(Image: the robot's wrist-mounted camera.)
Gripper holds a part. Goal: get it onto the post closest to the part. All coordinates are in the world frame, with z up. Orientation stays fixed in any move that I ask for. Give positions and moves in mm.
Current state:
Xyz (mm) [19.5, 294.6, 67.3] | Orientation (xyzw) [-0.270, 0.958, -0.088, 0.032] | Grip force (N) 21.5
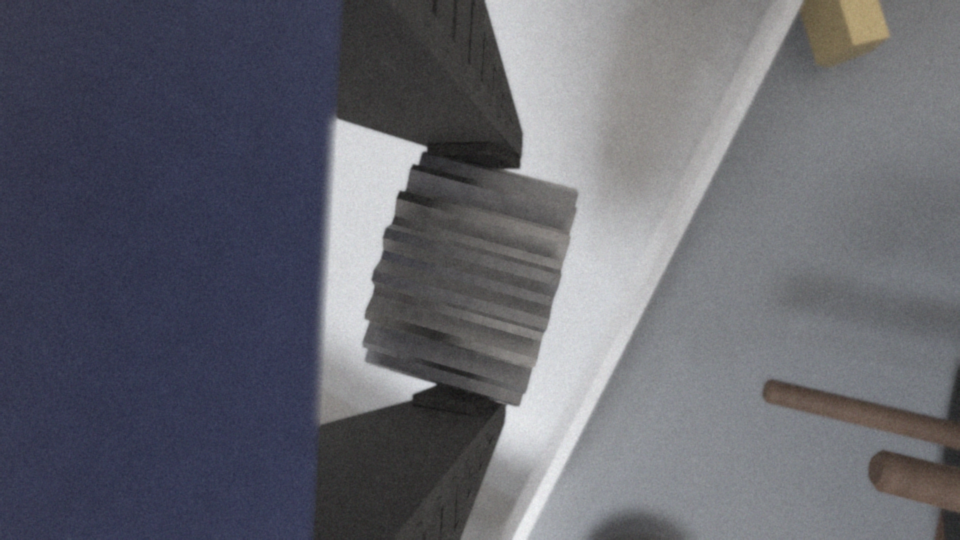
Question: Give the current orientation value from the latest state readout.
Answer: [-0.270, 0.958, -0.088, 0.032]
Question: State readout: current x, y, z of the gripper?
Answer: [19.5, 294.6, 67.3]
